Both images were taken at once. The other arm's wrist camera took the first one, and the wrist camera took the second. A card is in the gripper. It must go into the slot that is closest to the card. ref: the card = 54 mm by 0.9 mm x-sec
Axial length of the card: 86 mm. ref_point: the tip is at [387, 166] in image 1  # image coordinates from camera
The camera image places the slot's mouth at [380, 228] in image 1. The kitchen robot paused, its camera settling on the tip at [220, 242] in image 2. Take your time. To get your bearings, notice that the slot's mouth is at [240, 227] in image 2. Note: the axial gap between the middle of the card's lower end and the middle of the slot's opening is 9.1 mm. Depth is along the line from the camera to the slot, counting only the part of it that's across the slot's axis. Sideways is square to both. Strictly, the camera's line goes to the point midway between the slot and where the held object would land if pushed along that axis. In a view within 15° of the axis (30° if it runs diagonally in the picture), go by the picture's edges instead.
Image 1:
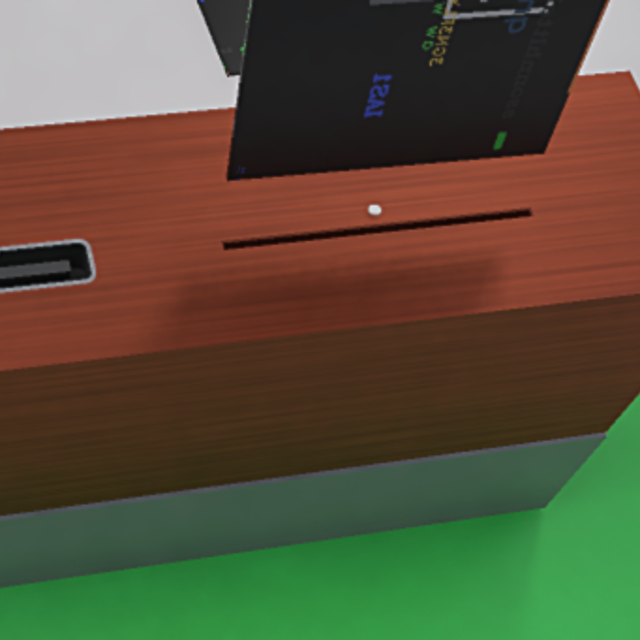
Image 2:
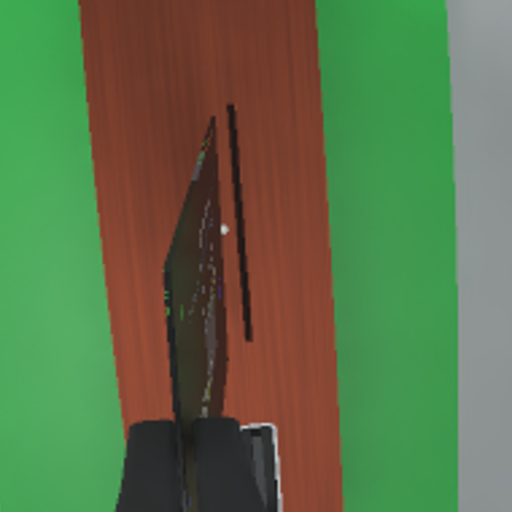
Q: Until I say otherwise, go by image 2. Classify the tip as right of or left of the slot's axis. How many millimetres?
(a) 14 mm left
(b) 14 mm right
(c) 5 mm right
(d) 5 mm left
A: d
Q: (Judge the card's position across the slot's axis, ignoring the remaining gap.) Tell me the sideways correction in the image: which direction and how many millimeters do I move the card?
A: Right, 5 mm
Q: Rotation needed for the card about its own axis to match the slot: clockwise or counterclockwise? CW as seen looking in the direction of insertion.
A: counterclockwise
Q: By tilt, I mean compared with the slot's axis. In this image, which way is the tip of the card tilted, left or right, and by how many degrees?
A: Right, 7 degrees
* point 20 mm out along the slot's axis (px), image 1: [415, 137]
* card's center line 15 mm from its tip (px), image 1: [410, 85]
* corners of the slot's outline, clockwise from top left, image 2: [228, 109], [235, 108], [252, 337], [245, 337]
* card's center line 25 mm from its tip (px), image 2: [212, 288]
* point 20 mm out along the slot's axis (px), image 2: [249, 258]
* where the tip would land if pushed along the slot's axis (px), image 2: [217, 229]
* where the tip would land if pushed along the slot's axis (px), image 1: [372, 205]
